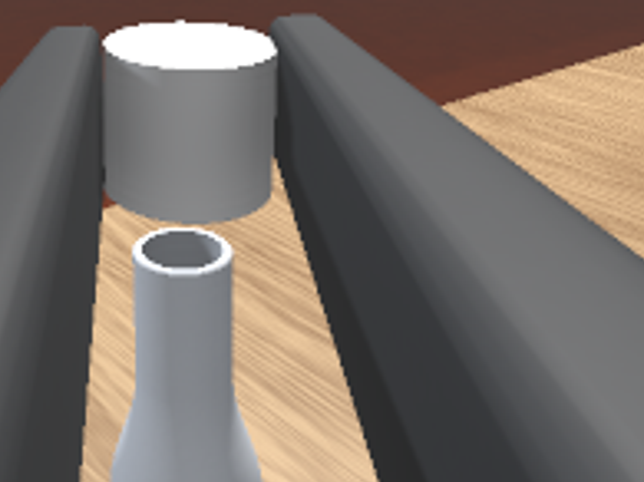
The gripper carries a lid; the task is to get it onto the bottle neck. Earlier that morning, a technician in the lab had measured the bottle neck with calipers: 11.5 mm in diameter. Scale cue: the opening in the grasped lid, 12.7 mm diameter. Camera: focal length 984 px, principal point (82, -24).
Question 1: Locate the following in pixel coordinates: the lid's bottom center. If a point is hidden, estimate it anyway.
(186, 187)

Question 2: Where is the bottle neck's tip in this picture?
(182, 249)

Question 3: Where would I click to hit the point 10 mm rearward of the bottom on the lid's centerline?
(189, 91)

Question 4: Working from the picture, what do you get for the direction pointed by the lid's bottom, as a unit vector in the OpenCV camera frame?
[0.00, 0.98, 0.21]

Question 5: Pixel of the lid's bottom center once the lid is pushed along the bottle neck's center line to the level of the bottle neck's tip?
(188, 311)

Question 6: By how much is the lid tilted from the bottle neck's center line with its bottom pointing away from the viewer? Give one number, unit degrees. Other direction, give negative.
0

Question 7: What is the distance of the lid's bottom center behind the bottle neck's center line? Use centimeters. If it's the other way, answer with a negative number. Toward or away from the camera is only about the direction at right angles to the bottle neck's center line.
-1.3

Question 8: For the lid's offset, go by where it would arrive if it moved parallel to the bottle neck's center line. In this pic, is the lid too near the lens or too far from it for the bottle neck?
Too near
